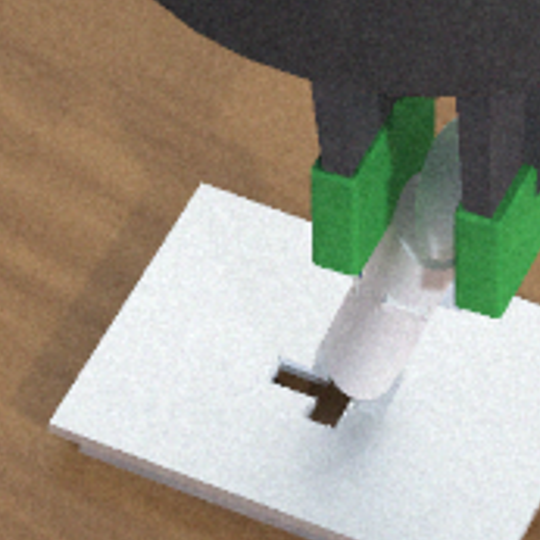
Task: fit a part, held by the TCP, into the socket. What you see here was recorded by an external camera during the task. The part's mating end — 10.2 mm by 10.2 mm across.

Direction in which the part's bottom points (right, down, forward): [-0.25, 0.47, 0.85]
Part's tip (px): (349, 375)
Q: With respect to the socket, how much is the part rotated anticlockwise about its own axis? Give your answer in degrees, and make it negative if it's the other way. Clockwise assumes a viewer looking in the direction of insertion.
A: 15.6
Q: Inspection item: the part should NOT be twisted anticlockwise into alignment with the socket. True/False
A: True
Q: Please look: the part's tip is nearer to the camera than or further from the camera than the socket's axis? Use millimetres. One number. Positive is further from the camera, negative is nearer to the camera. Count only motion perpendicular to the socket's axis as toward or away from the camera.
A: -1.6
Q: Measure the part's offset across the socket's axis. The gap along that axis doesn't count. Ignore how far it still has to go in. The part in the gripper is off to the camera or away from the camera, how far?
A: To the camera, 1.6 mm.
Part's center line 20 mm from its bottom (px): (399, 287)
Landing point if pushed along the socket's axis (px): (347, 396)
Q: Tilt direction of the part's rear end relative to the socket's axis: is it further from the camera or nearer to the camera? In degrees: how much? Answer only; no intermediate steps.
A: 4.7° nearer
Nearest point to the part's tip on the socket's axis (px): (315, 362)
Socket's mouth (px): (313, 383)
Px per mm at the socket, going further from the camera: 5.9
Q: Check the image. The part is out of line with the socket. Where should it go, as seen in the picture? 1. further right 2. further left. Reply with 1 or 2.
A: 2
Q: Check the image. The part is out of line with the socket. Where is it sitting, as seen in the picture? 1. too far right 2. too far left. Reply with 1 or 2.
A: 1
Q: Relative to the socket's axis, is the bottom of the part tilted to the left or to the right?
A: Left
